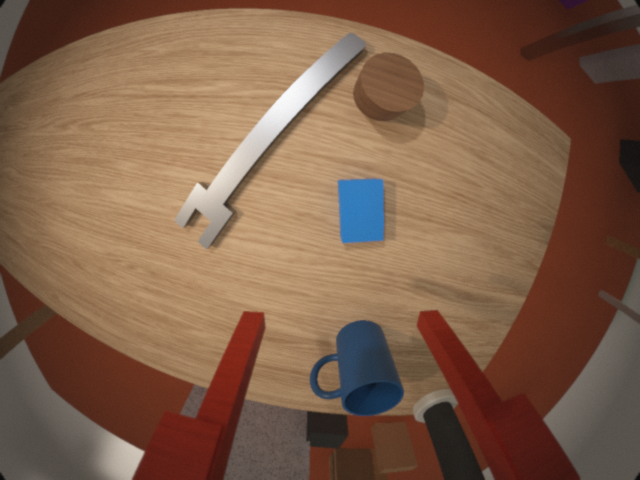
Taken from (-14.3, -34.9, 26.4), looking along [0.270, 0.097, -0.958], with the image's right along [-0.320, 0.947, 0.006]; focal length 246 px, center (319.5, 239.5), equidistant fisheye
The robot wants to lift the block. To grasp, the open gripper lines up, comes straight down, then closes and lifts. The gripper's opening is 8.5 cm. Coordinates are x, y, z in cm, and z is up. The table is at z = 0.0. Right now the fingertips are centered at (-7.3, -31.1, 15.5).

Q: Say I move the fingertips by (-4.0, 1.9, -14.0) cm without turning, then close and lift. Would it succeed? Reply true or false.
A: true

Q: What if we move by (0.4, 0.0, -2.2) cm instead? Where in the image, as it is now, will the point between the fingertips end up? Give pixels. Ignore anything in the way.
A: (338, 305)

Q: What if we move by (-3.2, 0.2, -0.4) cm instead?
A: (369, 266)

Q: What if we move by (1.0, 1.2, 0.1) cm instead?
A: (356, 340)

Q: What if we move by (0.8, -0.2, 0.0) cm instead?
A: (334, 331)
